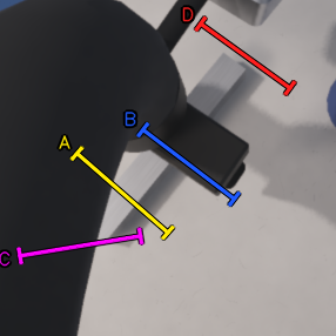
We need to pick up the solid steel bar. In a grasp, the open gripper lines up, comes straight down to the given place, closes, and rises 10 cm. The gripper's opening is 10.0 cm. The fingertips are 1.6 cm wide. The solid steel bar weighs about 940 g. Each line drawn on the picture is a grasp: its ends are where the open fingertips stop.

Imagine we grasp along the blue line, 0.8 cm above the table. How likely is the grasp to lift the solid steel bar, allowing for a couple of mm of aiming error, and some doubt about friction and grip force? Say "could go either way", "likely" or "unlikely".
likely
